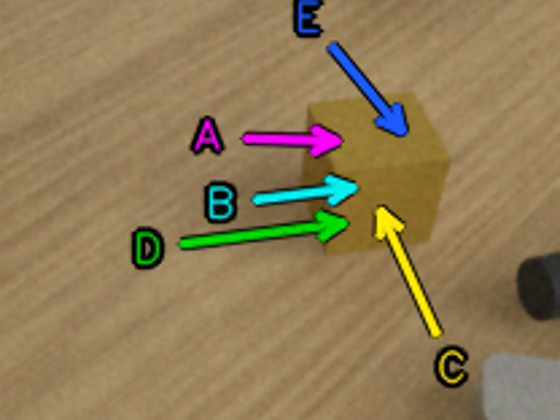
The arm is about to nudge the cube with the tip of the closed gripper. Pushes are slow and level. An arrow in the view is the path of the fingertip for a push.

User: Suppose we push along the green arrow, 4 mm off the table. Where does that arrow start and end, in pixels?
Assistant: From (183, 243) to (342, 223)

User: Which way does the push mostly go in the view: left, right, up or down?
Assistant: right

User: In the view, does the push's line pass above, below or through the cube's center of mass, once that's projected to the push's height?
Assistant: Below it

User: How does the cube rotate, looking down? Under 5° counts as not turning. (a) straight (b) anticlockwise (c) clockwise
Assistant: b
